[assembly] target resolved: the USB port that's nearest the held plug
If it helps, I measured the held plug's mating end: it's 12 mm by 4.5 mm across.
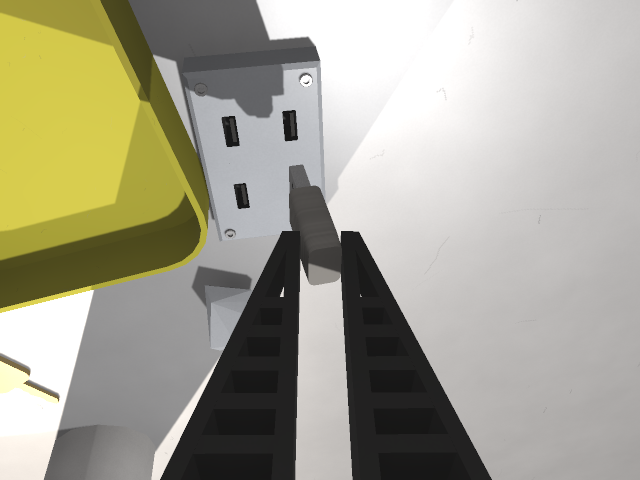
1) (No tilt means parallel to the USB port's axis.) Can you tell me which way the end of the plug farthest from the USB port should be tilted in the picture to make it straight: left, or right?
Left

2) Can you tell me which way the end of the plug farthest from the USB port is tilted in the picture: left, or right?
Right

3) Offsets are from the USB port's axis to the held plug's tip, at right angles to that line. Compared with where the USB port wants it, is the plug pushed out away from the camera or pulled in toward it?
Pulled in

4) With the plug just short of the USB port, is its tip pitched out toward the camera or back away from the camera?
Out toward the camera

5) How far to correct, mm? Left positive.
-1.2 mm

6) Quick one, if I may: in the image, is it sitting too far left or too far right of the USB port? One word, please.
left

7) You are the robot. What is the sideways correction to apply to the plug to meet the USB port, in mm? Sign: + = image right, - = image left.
+1.2 mm
